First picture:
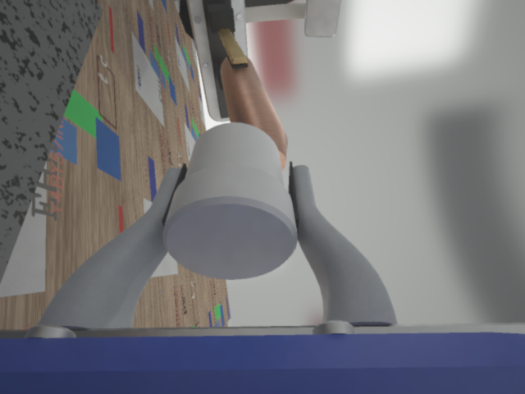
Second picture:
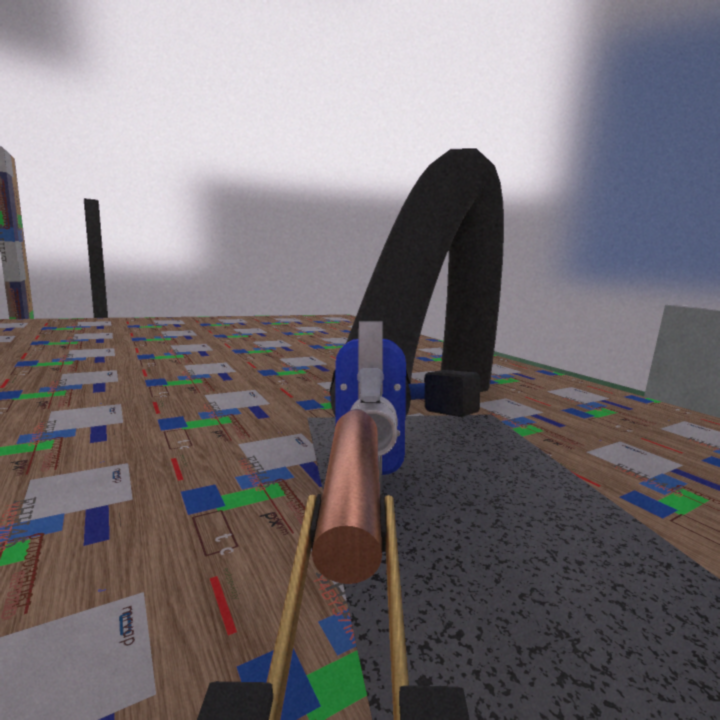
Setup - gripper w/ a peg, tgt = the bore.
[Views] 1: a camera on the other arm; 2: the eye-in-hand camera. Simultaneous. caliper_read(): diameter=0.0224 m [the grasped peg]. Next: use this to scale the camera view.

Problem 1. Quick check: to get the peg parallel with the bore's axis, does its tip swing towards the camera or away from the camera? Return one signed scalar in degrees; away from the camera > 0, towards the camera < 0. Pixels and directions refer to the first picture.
0
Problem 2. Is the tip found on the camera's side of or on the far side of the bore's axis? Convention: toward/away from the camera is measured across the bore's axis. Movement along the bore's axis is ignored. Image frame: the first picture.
Far side
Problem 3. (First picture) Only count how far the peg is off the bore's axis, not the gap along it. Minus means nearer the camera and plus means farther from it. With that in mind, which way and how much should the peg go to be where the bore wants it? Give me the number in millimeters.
-9 mm
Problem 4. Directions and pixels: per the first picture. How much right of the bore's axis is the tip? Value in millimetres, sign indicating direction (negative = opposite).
11
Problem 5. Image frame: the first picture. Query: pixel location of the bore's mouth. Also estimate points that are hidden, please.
(236, 161)
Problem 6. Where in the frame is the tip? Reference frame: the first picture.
(268, 164)
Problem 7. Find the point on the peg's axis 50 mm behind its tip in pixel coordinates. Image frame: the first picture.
(249, 107)
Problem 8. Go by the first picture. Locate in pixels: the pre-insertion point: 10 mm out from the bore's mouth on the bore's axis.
(237, 145)
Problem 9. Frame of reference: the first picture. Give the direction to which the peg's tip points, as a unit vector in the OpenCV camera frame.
[0.19, 0.69, -0.70]
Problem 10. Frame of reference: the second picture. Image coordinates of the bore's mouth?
(372, 433)
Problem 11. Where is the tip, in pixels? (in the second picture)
(356, 420)
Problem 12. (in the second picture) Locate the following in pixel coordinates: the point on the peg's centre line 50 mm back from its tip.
(353, 467)
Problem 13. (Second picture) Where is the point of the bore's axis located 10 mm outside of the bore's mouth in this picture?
(373, 439)
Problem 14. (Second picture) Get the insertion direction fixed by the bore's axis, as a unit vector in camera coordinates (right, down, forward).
[0.03, -0.13, 0.99]
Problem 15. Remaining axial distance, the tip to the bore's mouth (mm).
10 mm
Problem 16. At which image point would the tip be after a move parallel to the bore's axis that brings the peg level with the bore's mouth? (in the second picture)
(357, 415)
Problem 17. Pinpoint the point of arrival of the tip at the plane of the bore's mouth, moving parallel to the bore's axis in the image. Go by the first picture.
(269, 181)
